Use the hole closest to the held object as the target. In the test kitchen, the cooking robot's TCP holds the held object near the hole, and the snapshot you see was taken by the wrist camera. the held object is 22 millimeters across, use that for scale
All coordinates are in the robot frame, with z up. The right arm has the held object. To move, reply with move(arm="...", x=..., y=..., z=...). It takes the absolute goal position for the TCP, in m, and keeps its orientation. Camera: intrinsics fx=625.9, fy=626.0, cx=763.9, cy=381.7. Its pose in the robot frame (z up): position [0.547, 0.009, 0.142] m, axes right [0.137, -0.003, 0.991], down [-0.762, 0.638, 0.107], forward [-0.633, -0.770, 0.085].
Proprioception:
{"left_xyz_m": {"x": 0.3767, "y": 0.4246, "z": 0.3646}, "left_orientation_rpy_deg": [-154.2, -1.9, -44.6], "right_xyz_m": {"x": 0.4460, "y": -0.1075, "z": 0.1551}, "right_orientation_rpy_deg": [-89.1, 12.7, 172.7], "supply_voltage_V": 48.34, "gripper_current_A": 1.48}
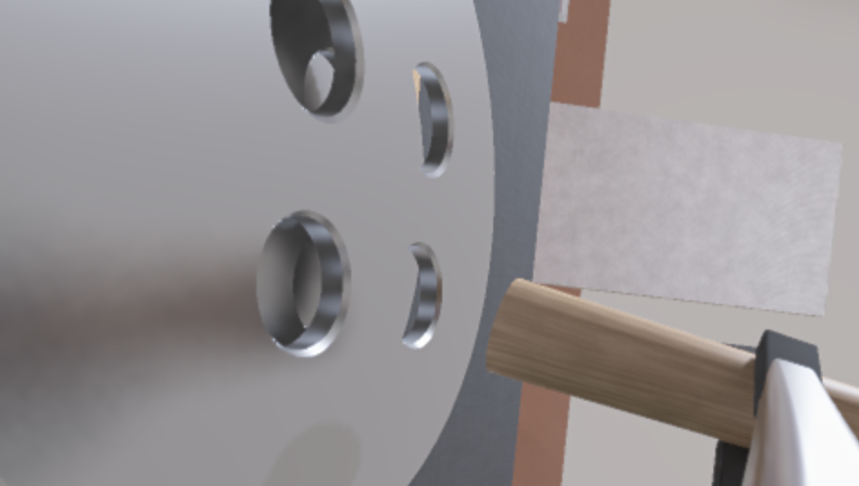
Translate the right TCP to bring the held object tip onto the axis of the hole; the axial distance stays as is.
move(arm="right", x=0.4464, y=-0.1146, z=0.1551)
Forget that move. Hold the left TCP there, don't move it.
move(arm="left", x=0.3767, y=0.4246, z=0.3646)
